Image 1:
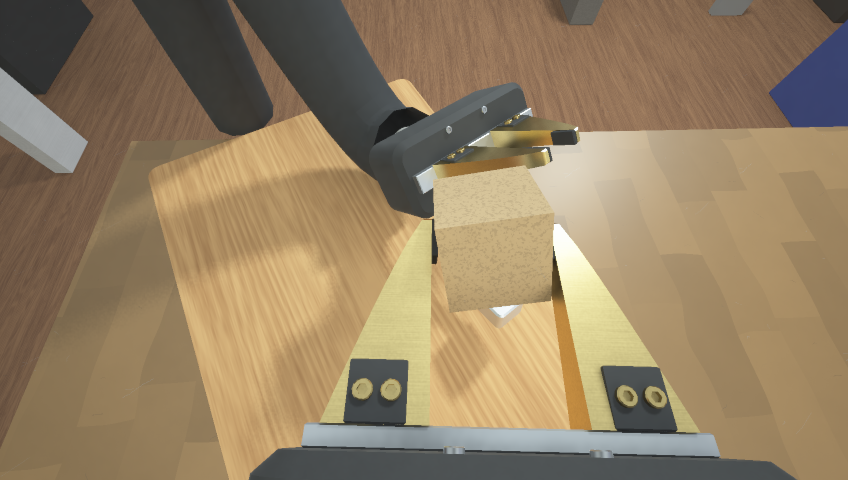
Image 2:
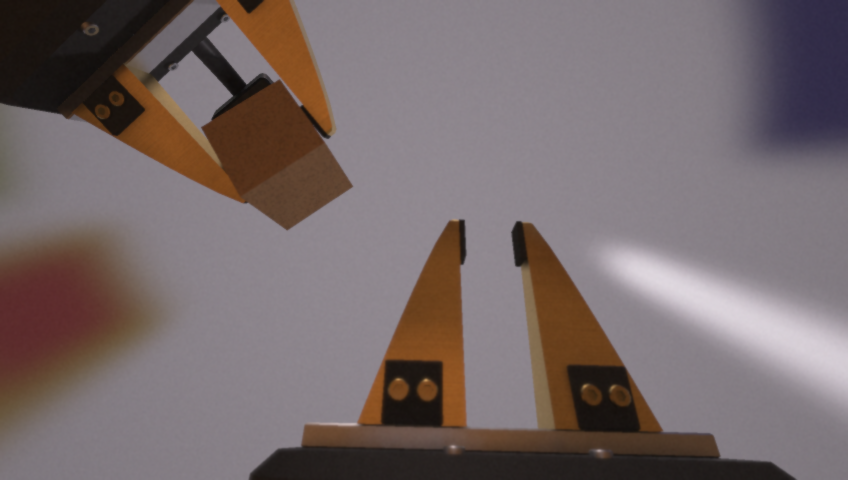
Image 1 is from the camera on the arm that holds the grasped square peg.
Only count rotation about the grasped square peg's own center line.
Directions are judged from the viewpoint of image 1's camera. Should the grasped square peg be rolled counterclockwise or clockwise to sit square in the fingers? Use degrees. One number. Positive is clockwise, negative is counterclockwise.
12

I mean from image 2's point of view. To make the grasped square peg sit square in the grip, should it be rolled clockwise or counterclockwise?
Counterclockwise

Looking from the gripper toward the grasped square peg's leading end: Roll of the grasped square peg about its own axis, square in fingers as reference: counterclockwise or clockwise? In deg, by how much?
Counterclockwise, 12°
